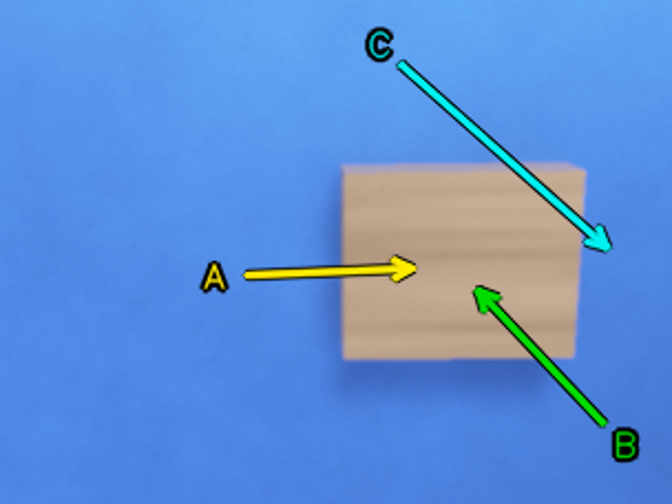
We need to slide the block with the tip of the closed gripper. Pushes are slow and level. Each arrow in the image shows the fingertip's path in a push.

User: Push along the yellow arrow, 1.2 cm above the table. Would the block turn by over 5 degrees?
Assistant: No.
